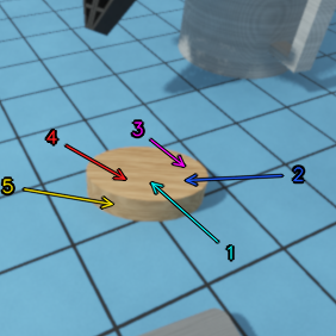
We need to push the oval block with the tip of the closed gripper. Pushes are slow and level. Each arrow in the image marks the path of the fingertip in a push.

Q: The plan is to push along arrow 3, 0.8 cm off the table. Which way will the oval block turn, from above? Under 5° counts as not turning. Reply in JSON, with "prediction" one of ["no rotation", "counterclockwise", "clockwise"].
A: {"prediction": "clockwise"}
